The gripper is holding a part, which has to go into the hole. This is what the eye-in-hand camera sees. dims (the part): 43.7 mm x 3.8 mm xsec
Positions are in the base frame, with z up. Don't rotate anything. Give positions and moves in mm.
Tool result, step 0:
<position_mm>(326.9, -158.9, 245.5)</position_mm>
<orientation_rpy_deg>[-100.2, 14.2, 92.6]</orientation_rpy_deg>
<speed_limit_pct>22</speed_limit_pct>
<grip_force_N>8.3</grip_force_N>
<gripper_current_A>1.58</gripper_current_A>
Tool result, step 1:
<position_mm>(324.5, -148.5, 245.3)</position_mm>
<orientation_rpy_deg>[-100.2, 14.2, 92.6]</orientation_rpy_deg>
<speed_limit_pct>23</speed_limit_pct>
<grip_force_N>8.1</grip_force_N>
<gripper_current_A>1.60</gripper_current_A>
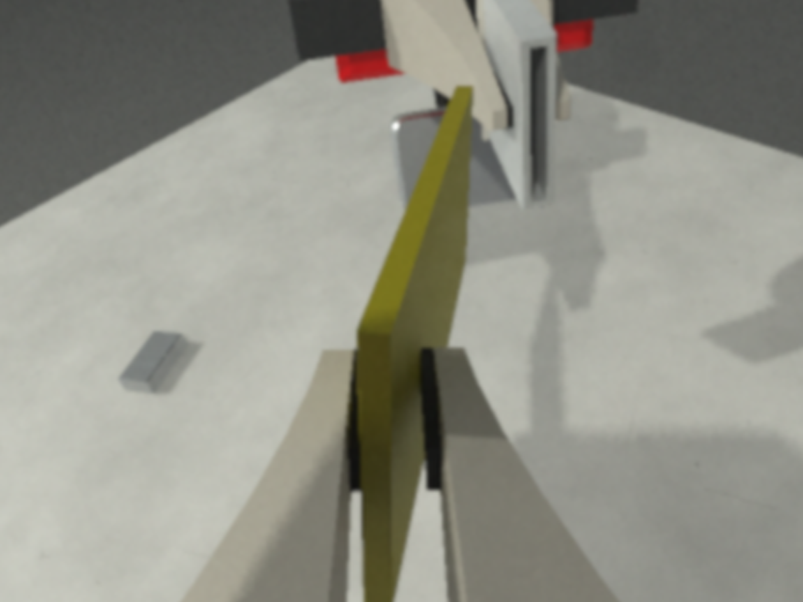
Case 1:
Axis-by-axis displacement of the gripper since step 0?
(-2.4, 10.4, -0.2)

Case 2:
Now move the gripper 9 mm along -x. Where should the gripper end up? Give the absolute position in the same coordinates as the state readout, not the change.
(315.5, -148.5, 245.3)

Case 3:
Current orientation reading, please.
[-100.2, 14.2, 92.6]
